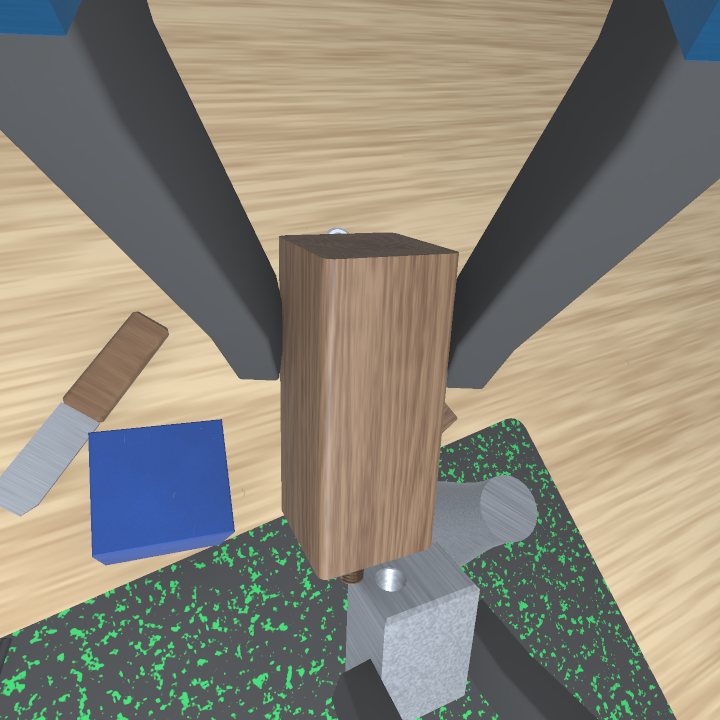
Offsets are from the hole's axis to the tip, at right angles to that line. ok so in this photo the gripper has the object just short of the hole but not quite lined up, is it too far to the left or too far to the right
too far to the left
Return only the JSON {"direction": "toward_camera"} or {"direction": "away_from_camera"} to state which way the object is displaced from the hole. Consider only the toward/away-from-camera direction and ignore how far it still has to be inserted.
{"direction": "toward_camera"}
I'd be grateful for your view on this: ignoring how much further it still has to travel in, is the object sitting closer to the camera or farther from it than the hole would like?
closer
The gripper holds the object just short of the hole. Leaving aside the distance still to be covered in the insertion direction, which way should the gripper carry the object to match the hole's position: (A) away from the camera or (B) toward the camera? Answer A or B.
A
